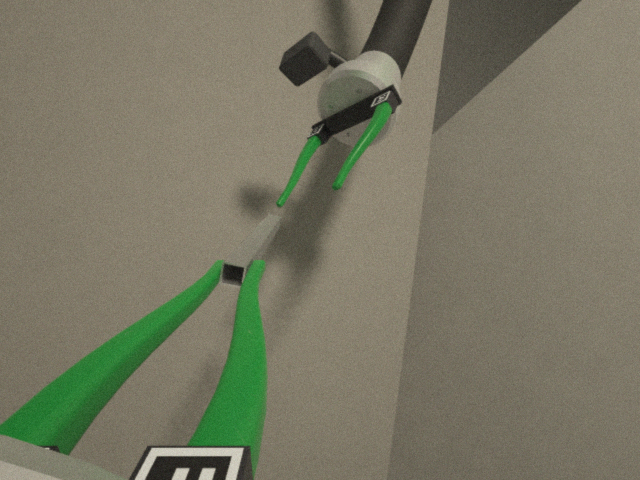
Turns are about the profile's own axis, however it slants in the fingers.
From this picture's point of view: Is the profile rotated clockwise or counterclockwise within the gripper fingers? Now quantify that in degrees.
12 deg clockwise
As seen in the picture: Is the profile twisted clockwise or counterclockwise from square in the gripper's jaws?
Clockwise
